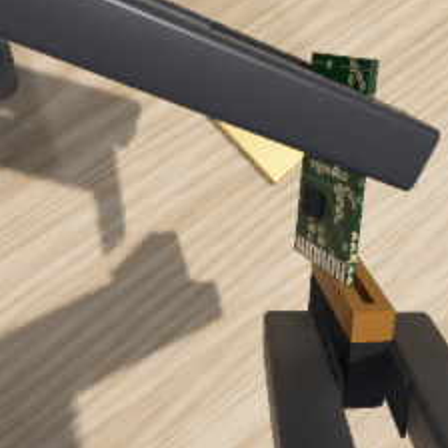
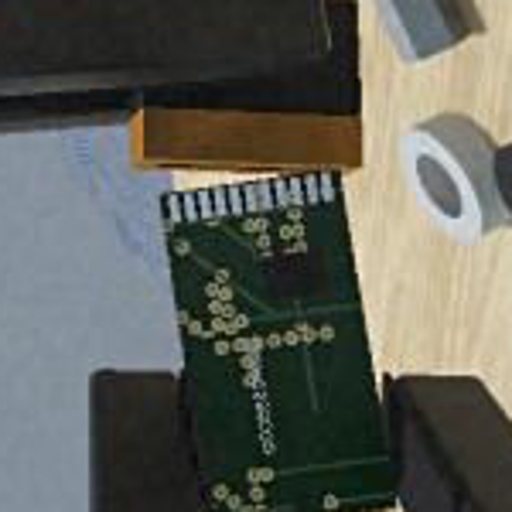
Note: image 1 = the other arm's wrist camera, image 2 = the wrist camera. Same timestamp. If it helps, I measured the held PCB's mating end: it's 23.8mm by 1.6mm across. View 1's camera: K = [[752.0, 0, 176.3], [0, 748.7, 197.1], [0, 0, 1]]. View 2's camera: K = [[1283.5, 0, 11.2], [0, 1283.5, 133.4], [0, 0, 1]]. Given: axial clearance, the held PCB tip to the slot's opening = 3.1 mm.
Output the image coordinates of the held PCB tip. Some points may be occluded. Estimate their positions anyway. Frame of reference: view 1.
[321, 267]

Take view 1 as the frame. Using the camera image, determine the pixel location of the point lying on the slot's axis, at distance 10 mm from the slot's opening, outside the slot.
[355, 232]

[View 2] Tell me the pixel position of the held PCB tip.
[247, 181]

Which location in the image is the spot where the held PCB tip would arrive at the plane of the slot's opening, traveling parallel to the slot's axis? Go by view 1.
[320, 279]

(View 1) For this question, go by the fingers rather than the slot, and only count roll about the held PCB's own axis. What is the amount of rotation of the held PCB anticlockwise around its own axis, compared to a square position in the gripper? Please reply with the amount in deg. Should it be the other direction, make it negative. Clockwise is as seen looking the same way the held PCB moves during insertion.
+1.2

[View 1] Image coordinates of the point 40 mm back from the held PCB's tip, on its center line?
[341, 75]

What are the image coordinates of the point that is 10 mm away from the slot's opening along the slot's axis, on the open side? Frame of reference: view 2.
[247, 240]

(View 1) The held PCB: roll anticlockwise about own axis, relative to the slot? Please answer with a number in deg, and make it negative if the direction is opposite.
+10.8

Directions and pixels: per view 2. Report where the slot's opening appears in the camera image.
[245, 168]

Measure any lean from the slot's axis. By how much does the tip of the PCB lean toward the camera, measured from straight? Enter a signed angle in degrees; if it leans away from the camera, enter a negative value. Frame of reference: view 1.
10.3°

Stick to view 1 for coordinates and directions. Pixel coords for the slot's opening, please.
[350, 273]

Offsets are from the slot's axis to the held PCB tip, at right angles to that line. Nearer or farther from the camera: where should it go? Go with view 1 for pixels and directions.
farther

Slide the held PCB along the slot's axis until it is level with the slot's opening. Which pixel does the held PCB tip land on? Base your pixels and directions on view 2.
[247, 158]

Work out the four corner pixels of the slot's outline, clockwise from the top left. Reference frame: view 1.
[329, 248], [339, 247], [375, 303], [364, 304]

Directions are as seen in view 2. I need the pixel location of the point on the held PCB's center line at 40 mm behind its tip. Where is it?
[298, 489]

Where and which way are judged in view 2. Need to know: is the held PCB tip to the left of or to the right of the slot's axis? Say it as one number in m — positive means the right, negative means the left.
+0.0002

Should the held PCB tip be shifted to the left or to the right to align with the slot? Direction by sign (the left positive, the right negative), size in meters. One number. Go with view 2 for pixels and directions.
+0.0002
